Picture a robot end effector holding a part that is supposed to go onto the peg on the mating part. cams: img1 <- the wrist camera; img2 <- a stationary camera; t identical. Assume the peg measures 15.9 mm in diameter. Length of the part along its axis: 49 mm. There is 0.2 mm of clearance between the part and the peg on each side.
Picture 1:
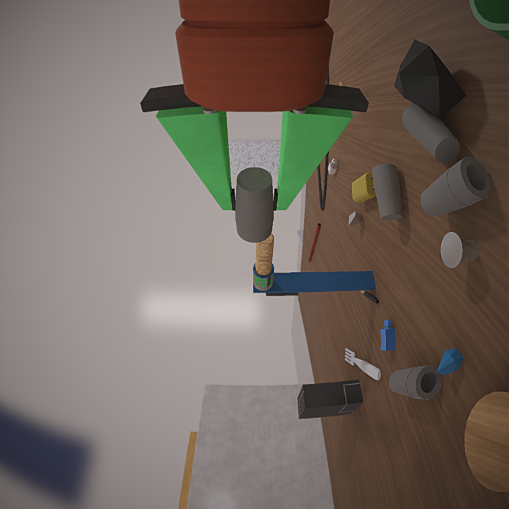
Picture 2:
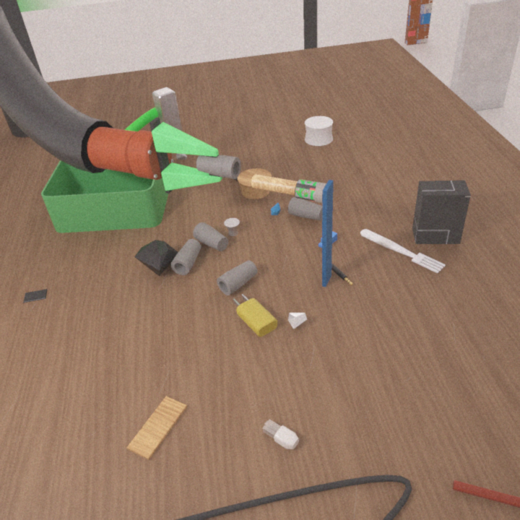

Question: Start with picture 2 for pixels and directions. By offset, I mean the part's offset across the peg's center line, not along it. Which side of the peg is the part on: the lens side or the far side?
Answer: the far side
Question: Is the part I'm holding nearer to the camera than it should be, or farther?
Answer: It's farther than it should be.
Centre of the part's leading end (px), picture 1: (254, 227)
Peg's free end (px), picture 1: (264, 237)
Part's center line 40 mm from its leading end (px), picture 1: (254, 189)
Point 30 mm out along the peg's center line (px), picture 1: (265, 215)
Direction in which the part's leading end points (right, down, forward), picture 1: [0.00, 0.49, 0.87]
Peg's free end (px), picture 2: (253, 180)
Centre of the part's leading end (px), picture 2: (236, 168)
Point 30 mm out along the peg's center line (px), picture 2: (230, 176)
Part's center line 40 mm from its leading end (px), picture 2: (207, 163)
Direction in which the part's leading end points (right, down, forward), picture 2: [0.91, 0.20, -0.36]
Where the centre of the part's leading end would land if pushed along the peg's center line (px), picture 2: (255, 171)
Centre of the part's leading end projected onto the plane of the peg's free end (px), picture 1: (254, 246)
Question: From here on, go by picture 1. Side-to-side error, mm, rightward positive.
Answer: -7.9 mm
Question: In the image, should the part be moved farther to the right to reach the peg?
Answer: Yes
